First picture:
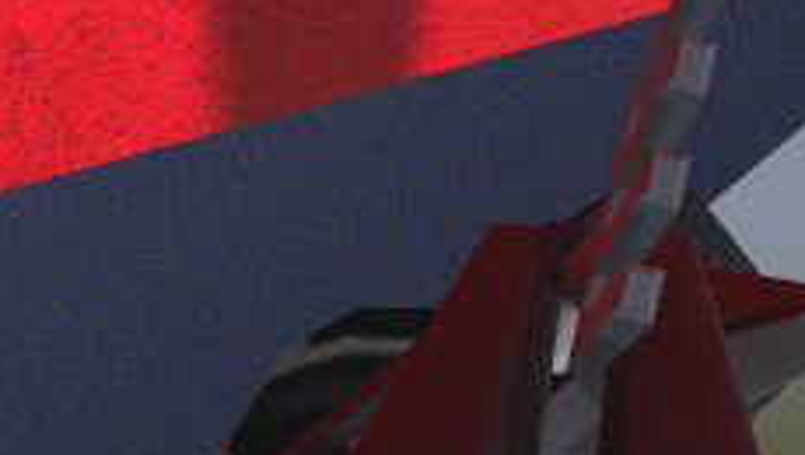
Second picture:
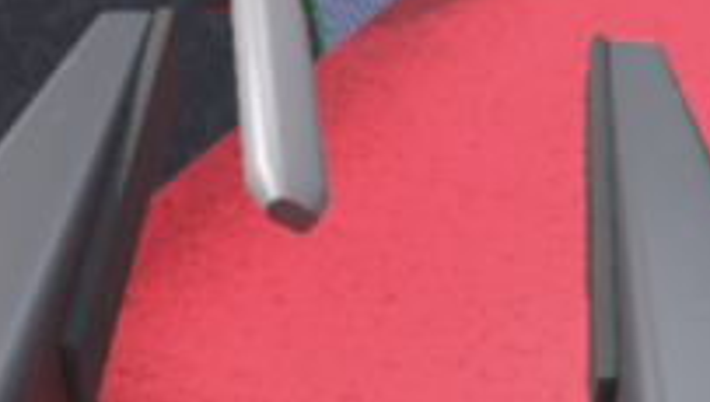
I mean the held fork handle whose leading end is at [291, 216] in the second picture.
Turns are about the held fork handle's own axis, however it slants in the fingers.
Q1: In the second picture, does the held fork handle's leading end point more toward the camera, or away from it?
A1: toward
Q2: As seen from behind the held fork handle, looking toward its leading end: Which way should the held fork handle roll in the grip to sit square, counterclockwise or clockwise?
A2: counterclockwise
